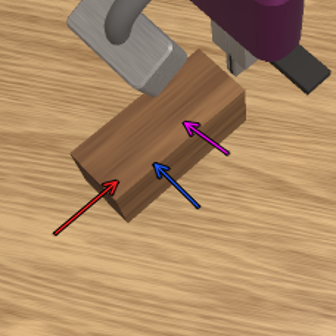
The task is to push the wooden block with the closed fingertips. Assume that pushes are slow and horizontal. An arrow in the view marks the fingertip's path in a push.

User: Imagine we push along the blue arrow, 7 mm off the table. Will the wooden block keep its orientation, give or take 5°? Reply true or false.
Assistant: false
